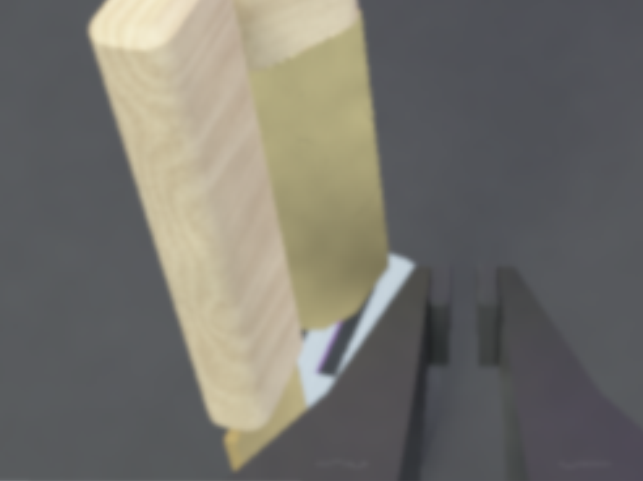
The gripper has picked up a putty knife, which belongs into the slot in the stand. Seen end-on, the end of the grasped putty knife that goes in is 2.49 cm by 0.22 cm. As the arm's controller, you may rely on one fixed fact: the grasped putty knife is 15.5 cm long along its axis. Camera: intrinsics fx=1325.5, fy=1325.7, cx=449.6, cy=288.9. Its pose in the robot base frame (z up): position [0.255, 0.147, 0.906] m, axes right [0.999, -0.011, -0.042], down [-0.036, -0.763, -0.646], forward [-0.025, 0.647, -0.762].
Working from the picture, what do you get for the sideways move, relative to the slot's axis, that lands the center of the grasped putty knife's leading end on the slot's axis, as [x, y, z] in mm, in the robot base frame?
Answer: [0.6, 7.8, 0.0]
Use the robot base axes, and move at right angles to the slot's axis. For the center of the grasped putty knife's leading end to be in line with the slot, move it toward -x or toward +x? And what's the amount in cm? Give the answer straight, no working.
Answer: +x, 0.06 cm
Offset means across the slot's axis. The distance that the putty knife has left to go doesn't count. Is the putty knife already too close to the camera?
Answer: Yes
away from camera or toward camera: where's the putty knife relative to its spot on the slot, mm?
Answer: toward camera, 7.6 mm
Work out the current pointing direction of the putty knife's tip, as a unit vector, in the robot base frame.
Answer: [0.00, 0.00, -1.00]
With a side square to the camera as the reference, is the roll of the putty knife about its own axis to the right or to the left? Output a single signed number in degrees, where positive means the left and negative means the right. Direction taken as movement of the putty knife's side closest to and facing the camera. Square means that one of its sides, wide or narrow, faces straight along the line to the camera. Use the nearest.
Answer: -26
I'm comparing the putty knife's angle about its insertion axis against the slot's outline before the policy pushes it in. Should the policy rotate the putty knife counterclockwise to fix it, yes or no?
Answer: Yes.
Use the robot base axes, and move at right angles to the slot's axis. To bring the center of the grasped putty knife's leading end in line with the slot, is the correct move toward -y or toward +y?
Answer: +y
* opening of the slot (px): (348, 324)
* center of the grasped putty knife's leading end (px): (338, 320)
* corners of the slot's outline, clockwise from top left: (361, 276), (377, 279), (334, 376), (317, 372)
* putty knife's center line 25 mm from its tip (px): (323, 233)
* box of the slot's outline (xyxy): [317, 276, 377, 376]
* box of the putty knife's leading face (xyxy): [320, 309, 355, 330]
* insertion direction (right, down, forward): [0.04, 0.65, 0.76]
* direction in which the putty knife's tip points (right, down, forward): [0.04, 0.65, 0.76]
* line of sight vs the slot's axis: 39°
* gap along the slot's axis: 1.12 cm
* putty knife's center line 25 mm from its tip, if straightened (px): (323, 233)
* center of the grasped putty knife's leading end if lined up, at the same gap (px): (342, 289)
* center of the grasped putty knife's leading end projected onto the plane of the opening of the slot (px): (344, 354)
